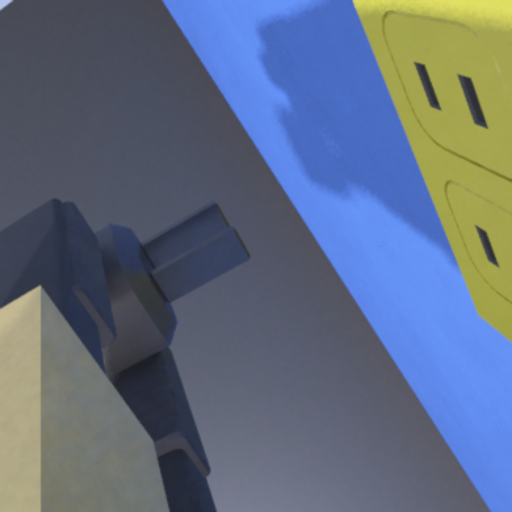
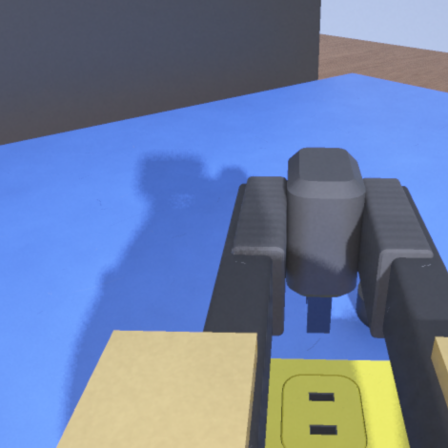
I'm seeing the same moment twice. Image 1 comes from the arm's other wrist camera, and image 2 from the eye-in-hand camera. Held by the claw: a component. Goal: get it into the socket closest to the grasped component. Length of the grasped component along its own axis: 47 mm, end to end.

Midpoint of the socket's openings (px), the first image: (449, 93)
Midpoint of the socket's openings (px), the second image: (322, 412)
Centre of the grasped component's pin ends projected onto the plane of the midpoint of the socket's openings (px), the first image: (446, 107)
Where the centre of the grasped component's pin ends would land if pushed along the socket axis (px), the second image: (312, 406)
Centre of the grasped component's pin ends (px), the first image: (232, 227)
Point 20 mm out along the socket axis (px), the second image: (325, 366)
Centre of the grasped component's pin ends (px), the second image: (317, 317)
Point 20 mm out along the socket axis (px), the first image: (322, 165)
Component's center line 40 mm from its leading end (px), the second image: (323, 189)
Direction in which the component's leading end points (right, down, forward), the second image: [-0.01, 0.88, 0.48]
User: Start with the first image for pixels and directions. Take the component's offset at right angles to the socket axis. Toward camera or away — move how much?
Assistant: 3.6 mm toward the camera.
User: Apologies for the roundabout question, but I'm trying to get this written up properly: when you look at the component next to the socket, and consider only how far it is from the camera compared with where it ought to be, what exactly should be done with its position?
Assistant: Move it closer to the camera
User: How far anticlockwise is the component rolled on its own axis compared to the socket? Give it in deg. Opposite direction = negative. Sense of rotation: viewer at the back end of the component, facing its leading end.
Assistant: 0
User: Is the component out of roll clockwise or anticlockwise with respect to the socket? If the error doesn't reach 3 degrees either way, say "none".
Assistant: none
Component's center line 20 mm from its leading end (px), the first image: (130, 285)
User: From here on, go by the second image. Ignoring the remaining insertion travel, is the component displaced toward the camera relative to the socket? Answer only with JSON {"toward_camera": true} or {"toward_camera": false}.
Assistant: {"toward_camera": false}
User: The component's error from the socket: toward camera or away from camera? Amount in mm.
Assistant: Away from camera, 2.3 mm.
